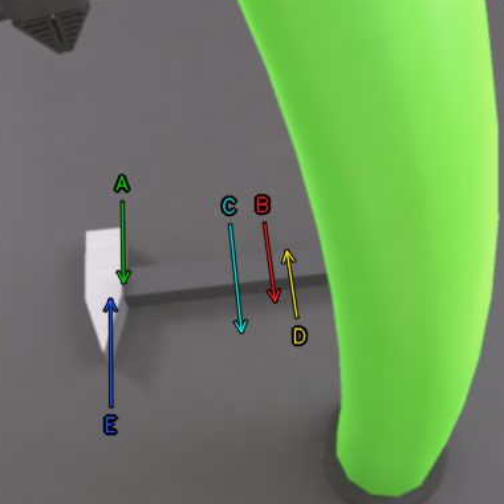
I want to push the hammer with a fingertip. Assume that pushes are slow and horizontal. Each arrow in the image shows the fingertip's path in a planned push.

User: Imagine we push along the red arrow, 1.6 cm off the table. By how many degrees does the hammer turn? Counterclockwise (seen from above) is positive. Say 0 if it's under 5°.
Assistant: -21
